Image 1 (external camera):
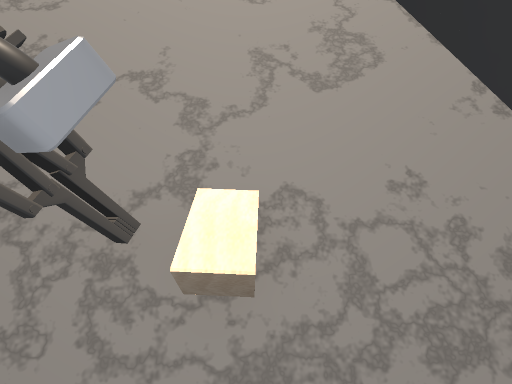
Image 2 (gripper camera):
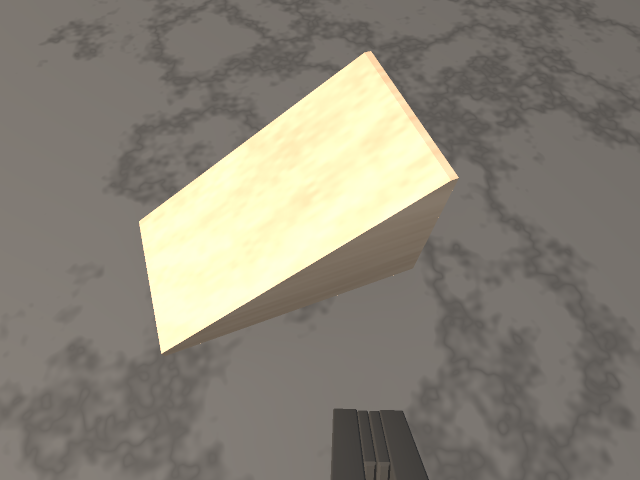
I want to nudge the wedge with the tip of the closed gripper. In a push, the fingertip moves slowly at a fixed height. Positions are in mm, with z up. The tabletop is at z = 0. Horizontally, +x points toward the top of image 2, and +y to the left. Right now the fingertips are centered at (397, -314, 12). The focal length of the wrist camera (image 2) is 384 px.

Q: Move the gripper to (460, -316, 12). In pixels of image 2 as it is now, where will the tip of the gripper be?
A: (361, 218)

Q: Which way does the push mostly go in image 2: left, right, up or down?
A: up

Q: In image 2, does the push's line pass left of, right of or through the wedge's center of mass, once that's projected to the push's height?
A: Right of it

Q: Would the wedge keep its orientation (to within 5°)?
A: No
